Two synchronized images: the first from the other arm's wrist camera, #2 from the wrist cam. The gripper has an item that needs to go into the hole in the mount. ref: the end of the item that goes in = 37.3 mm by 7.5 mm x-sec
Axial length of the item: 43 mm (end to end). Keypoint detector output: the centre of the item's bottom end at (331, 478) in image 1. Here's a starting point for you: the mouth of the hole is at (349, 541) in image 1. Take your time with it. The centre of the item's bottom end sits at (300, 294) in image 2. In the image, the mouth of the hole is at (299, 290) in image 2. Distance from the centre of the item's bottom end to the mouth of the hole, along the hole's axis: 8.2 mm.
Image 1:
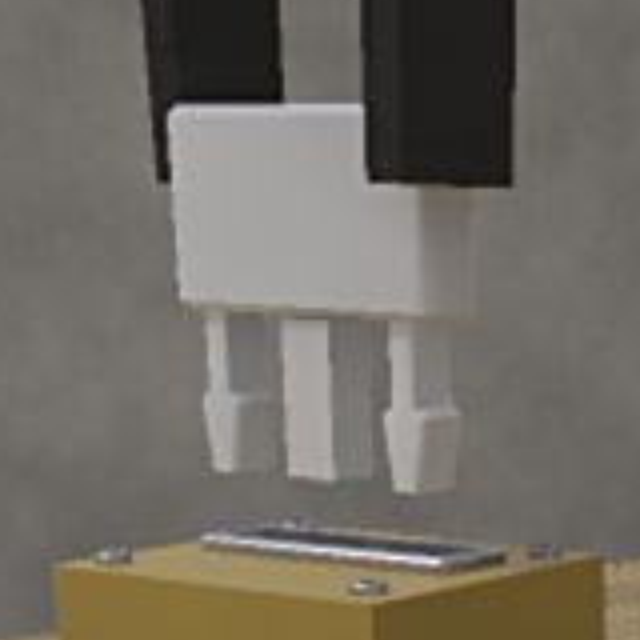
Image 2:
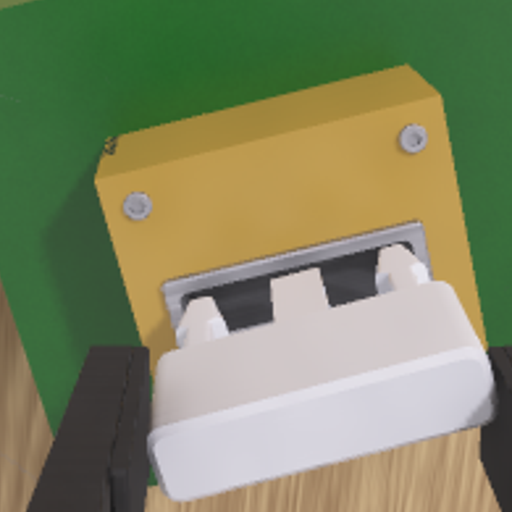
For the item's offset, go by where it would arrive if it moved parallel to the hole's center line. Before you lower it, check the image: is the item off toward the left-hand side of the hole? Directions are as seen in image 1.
Yes

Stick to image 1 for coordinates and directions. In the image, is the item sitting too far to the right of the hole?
No

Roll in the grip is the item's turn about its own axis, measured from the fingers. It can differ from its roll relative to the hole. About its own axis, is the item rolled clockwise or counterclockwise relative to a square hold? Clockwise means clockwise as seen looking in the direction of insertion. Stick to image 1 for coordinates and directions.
Counterclockwise

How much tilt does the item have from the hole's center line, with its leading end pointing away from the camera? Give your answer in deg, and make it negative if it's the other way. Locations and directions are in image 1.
+1

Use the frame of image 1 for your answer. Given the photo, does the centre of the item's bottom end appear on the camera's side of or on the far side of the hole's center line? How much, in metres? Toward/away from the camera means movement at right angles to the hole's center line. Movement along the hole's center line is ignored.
Camera's side, 0.002 m

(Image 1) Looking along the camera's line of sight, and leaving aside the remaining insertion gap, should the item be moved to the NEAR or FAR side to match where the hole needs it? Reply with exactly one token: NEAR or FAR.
FAR

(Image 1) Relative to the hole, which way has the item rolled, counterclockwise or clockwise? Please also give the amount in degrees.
Counterclockwise, 3°

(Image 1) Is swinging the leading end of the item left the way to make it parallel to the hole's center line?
No

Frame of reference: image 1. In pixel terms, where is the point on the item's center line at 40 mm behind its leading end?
(317, 136)

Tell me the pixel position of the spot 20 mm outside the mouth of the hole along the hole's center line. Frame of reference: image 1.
(338, 380)

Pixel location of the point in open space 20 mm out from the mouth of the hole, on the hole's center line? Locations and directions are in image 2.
(312, 339)

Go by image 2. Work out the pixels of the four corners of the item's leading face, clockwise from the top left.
(187, 301), (402, 242), (414, 288), (202, 345)

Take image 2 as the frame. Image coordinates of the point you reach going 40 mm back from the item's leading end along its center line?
(319, 417)

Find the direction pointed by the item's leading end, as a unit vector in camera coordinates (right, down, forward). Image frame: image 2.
[0.00, -0.34, 0.94]

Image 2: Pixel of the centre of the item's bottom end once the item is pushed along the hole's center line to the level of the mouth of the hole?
(295, 276)

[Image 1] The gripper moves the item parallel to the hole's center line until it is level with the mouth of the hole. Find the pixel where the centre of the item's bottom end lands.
(335, 544)

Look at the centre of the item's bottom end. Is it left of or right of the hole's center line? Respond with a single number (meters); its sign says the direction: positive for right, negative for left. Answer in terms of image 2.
0.000
